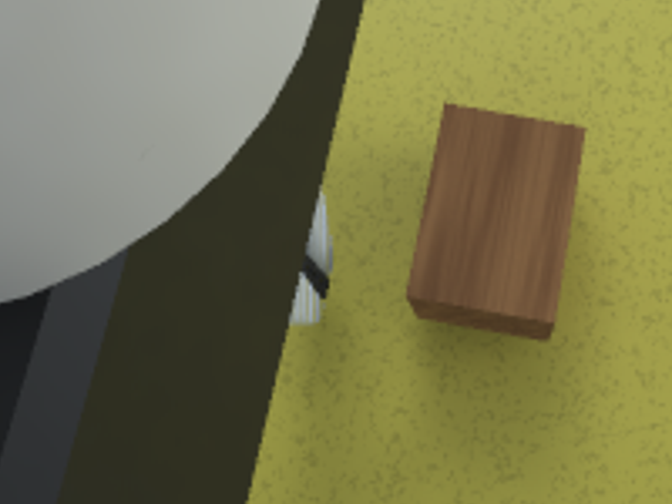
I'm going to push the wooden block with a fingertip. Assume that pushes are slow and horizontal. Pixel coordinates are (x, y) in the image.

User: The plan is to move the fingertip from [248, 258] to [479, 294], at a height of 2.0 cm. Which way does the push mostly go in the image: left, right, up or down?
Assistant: right

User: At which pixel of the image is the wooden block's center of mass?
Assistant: [498, 226]

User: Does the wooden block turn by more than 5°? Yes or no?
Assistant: Yes
